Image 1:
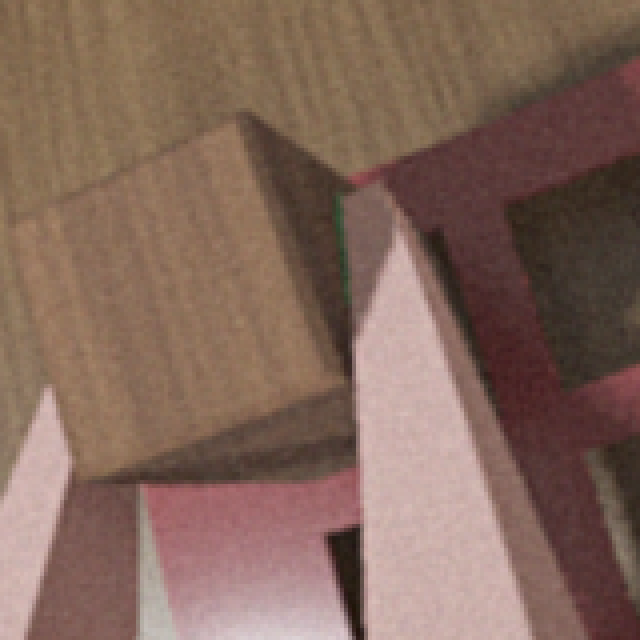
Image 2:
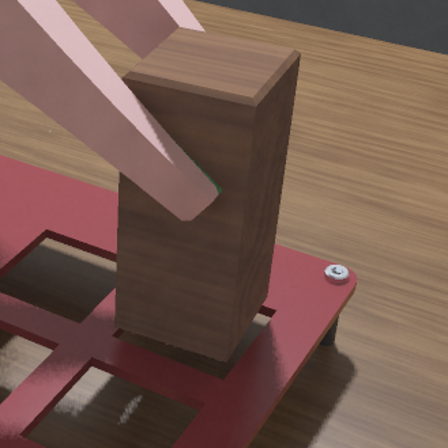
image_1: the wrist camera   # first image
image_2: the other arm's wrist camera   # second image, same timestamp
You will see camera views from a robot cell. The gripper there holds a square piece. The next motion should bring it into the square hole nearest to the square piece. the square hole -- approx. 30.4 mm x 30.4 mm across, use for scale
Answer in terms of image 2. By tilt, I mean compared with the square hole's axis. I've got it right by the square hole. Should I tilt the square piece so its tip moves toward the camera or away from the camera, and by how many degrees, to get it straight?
Tip away from the camera, 2°
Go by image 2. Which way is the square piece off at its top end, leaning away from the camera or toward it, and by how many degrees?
Away from the camera, 2°
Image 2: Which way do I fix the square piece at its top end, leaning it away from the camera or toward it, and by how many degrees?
Toward the camera, 2°
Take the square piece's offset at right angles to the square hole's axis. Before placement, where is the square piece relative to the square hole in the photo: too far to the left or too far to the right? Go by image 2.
It's too far to the left.
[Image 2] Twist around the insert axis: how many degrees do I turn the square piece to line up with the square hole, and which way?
5°, clockwise
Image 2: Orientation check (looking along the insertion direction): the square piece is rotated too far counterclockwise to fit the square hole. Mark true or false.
True
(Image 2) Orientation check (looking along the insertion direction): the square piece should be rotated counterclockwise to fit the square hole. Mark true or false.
False
